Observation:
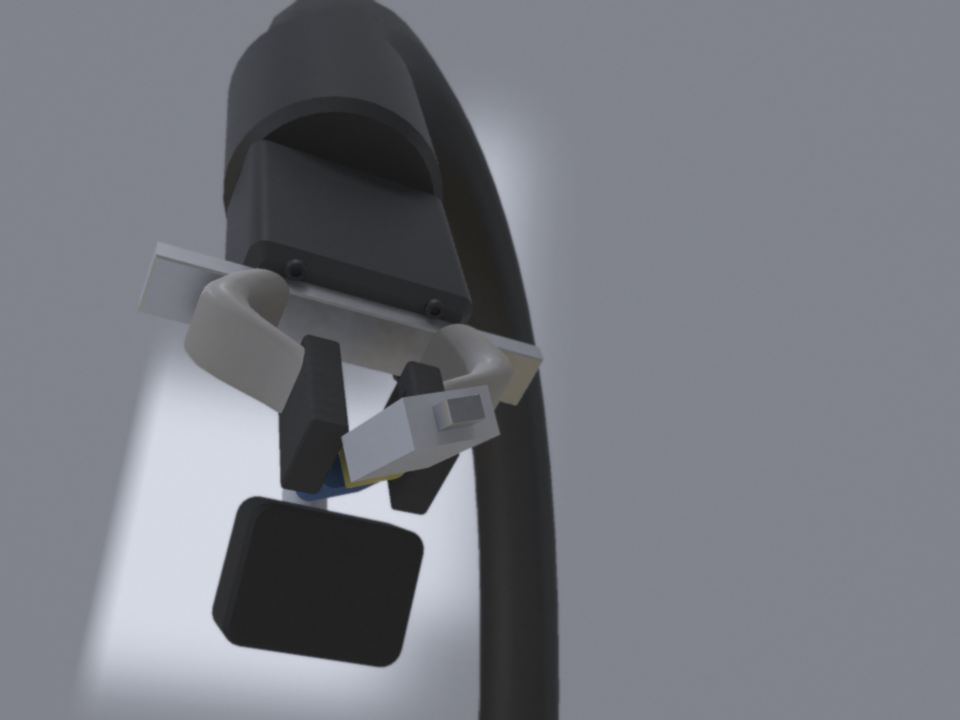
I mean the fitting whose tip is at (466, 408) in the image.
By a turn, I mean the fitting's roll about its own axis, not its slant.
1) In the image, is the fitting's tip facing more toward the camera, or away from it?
toward
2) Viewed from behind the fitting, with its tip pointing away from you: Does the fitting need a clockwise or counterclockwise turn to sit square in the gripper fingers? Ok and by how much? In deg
counterclockwise, 21 degrees
